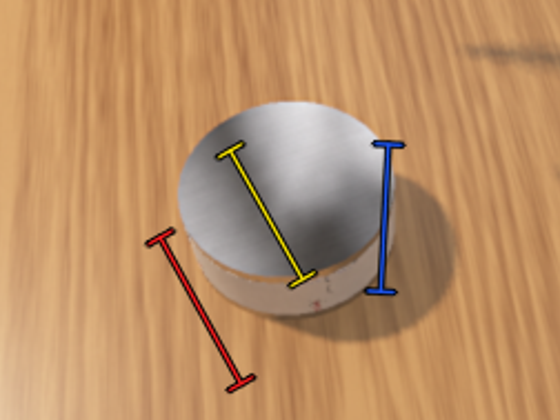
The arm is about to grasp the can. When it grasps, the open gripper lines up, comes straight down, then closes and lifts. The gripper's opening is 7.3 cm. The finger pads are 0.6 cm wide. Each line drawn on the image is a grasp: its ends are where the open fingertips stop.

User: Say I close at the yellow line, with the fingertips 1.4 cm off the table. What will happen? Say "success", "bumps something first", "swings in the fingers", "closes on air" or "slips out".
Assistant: bumps something first
